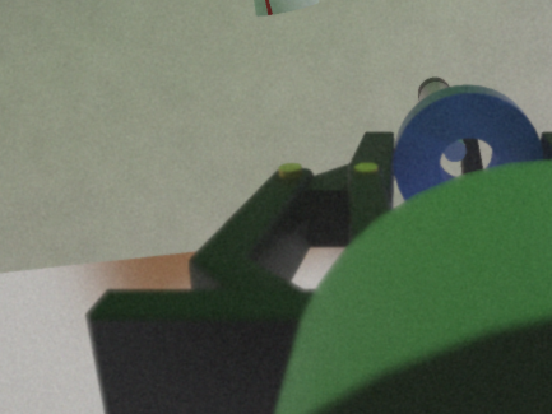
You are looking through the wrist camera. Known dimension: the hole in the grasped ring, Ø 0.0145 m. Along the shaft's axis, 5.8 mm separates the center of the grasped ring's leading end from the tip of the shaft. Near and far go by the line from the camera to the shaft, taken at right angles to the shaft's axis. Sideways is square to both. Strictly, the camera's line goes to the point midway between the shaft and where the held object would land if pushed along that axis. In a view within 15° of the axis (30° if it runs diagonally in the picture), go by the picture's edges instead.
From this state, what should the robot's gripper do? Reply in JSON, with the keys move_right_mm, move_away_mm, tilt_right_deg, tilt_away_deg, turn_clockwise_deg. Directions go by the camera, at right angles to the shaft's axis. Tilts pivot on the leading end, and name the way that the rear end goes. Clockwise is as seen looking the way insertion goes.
{"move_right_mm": -2.4, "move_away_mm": 0.9, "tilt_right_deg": 2, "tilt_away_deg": 1, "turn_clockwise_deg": 0}
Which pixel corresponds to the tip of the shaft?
[455, 151]
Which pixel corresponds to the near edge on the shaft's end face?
[451, 141]
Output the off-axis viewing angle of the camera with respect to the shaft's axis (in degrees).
22
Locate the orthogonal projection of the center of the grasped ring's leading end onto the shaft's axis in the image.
[457, 159]
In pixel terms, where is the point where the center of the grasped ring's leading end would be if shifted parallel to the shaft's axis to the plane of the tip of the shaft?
[461, 145]
